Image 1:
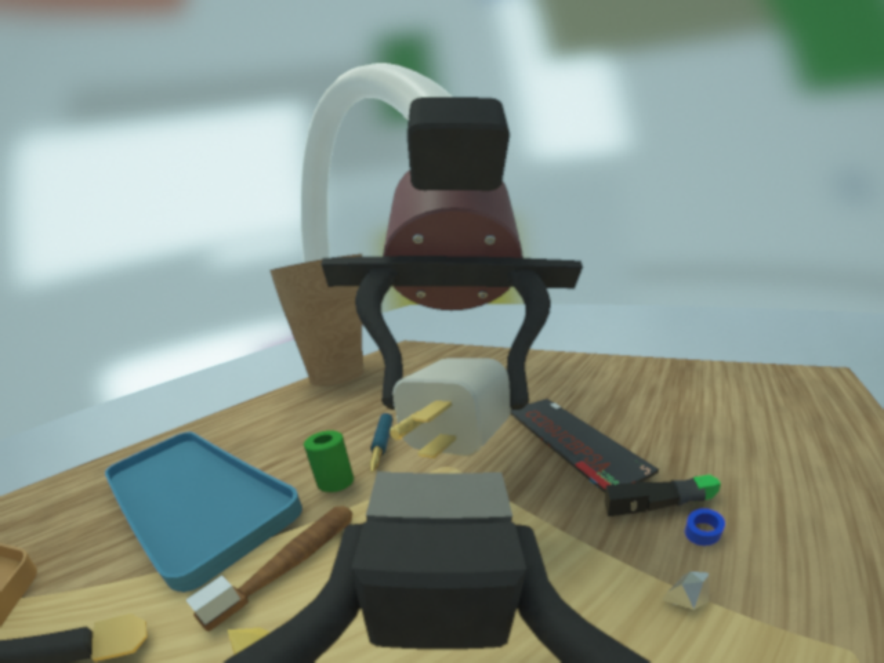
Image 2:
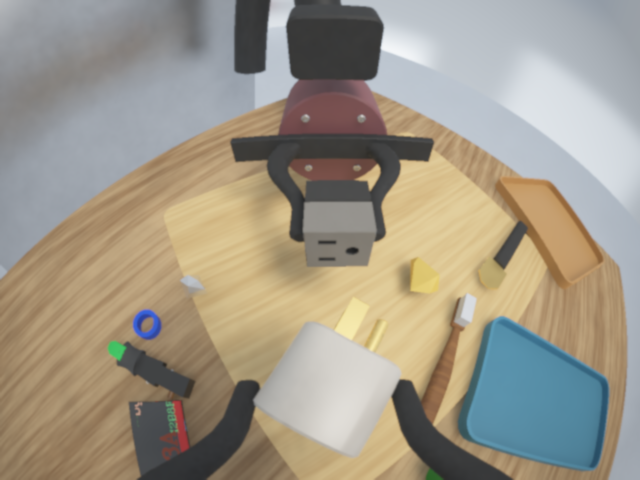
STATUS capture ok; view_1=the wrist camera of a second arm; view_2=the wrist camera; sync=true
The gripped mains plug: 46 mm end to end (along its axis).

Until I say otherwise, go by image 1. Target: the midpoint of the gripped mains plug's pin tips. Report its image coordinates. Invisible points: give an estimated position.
(409, 436)

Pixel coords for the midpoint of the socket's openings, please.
(439, 514)

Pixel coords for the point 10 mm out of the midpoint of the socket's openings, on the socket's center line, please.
(439, 491)

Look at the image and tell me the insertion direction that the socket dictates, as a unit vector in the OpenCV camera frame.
[0.00, 0.22, -0.98]

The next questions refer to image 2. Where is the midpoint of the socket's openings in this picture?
(338, 251)

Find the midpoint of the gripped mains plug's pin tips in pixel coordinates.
(369, 314)

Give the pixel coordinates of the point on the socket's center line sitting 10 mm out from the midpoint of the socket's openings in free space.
(339, 271)

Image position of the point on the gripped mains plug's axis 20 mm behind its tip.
(343, 362)

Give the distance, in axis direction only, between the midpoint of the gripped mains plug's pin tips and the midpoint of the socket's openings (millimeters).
32

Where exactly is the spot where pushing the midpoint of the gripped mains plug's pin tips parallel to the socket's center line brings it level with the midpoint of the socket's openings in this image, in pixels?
(362, 243)

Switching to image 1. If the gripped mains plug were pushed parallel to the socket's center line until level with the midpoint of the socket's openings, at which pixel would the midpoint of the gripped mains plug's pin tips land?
(399, 496)

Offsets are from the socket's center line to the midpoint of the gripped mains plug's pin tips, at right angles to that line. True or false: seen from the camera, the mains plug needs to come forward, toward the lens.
False

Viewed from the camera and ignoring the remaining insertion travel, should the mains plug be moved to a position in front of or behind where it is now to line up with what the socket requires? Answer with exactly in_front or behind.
behind

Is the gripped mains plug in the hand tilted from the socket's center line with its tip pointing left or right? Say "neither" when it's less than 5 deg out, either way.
left

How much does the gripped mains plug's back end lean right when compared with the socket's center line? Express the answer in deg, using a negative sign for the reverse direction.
29

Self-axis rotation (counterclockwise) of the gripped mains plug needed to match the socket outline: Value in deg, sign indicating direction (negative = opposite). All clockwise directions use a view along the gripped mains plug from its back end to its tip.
9

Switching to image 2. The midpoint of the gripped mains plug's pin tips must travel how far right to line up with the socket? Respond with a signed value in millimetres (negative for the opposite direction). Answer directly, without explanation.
-10

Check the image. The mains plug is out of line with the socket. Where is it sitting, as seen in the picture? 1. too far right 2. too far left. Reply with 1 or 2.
1

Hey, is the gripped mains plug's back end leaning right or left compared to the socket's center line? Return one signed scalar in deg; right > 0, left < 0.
-29

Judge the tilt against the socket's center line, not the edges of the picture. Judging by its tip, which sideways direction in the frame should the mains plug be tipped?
Left
